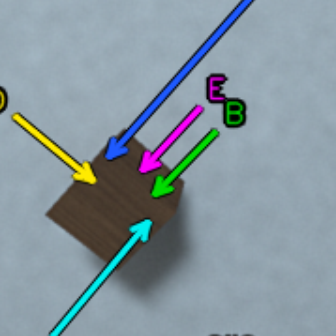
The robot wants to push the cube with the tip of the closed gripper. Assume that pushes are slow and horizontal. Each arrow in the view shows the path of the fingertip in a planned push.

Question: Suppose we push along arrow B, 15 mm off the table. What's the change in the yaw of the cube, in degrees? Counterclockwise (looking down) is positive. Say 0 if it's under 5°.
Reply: -21
